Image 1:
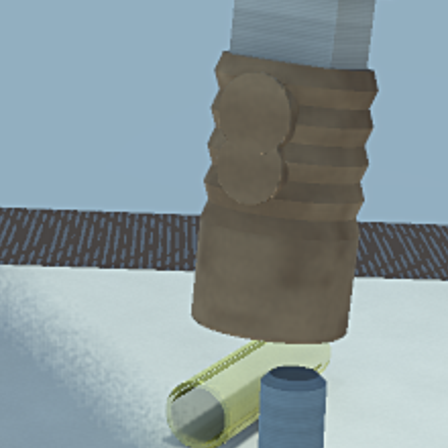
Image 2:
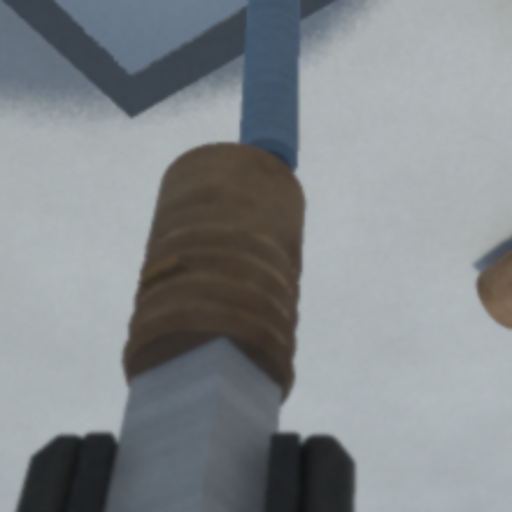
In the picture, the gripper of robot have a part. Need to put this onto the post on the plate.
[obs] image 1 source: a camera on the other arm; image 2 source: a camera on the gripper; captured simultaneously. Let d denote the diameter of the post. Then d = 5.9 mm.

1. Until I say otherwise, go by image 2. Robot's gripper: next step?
Swing the part's back end 3 degrees right and 5 degrees away from the camera, pivoting on its leading end. Move the part 3.2 mm right and 1.3 mm towards the camera. Then guide it straight on.
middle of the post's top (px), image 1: (294, 373)
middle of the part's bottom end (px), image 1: (268, 326)
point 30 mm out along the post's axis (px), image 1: (312, 22)
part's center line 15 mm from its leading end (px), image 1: (288, 155)
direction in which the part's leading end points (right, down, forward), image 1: [-0.13, 0.95, 0.29]
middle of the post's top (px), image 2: (267, 166)
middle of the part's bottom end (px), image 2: (233, 199)
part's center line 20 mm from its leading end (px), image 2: (210, 356)
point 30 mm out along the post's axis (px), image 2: (257, 431)
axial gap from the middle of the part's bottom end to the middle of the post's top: 3.5 mm
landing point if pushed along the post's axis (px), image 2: (234, 173)
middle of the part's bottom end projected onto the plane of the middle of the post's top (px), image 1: (267, 363)
